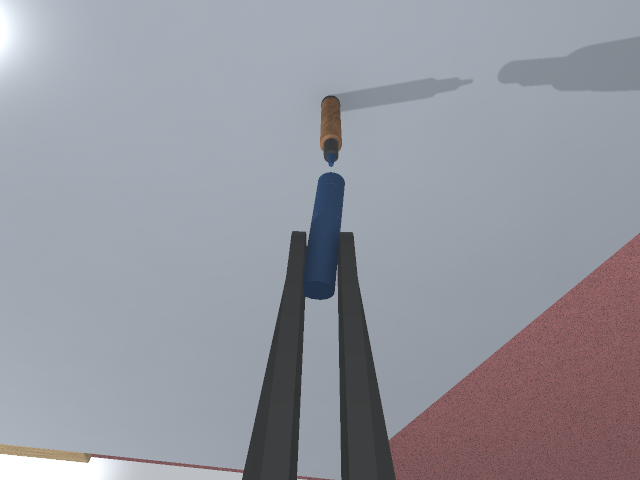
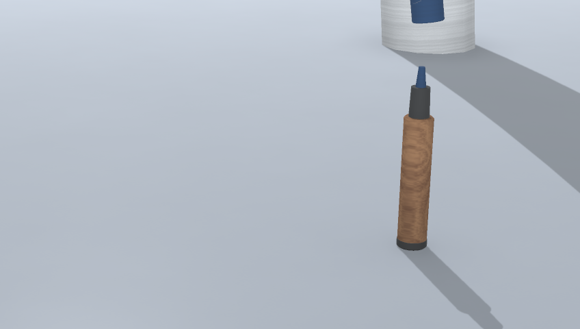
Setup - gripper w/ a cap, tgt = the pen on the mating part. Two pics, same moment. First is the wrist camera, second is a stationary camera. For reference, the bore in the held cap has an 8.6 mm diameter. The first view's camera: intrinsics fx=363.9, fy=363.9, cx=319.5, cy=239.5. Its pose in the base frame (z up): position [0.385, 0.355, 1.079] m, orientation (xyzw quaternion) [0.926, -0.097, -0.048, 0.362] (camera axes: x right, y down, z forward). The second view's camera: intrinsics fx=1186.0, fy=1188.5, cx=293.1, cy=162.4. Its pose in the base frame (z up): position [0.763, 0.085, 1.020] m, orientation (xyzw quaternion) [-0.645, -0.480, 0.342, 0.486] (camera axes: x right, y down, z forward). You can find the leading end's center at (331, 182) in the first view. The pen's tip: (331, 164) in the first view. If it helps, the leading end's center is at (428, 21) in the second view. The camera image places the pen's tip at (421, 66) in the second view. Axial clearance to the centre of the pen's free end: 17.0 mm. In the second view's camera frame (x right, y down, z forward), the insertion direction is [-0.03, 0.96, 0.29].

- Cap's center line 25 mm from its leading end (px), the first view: (326, 223)
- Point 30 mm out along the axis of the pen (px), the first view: (331, 202)
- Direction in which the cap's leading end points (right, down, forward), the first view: [0.11, -0.76, 0.64]
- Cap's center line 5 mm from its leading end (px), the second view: (427, 7)
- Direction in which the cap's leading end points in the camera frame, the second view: [0.10, 0.97, 0.22]
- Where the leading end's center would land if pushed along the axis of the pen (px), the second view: (425, 66)
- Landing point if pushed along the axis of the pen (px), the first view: (331, 162)
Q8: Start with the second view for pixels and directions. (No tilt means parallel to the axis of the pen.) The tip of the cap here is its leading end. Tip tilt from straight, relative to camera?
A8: 4° toward the camera.
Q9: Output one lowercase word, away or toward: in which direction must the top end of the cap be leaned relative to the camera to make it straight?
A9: toward
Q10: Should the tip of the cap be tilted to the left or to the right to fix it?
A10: The tip should be tilted to the left.
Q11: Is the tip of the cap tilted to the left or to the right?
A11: The tip is tilted to the right.
